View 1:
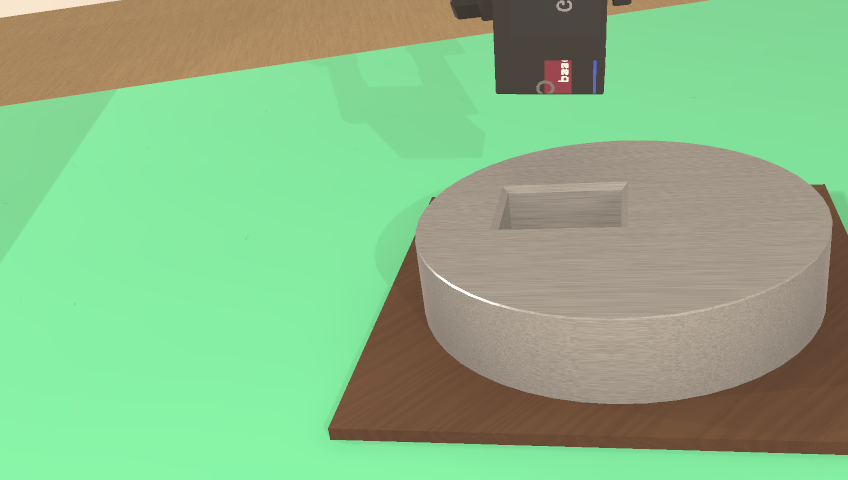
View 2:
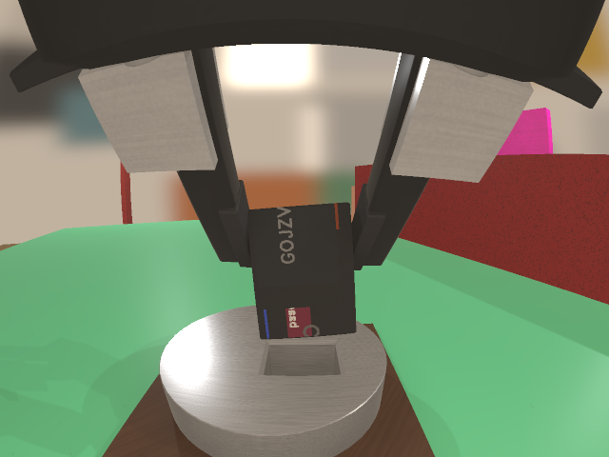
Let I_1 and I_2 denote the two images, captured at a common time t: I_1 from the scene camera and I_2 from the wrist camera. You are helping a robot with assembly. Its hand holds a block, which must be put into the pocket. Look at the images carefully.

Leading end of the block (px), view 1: (552, 78)
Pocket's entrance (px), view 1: (561, 204)
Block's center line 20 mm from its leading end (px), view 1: (551, 18)
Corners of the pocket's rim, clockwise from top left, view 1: (507, 188), (621, 184), (620, 223), (496, 226)
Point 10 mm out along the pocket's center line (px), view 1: (559, 175)
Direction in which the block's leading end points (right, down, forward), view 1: [0.08, 0.84, 0.54]
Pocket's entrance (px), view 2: (302, 356)
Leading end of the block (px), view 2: (307, 324)
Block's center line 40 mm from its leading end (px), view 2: (299, 219)
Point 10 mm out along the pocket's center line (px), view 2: (301, 340)
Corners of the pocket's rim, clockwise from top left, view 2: (269, 341), (335, 341), (341, 372), (262, 372)
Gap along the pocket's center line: 0.033 m
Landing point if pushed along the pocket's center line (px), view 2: (308, 388)
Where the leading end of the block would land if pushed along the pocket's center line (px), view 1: (558, 173)
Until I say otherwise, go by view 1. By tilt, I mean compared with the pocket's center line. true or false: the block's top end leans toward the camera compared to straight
true
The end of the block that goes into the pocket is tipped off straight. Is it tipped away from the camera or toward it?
away
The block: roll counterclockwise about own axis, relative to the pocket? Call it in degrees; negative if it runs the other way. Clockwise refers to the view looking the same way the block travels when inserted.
0
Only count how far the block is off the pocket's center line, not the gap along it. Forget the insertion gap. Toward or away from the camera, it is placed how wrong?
Too far away from the camera
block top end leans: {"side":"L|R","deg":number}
{"side":"R","deg":3}
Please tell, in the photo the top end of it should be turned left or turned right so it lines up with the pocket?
left
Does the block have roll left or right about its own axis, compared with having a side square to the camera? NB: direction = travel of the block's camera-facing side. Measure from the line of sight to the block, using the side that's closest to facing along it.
Left
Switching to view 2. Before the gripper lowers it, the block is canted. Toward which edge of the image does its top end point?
Left
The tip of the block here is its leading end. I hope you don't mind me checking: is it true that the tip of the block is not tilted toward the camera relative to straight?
No
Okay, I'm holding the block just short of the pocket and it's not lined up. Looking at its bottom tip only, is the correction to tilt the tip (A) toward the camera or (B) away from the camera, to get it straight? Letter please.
B
